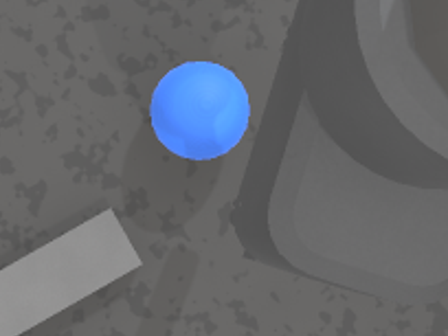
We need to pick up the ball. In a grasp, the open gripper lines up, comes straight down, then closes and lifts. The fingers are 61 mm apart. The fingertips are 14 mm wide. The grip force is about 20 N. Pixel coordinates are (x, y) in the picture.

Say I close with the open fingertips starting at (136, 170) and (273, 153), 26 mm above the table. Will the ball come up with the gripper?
No.
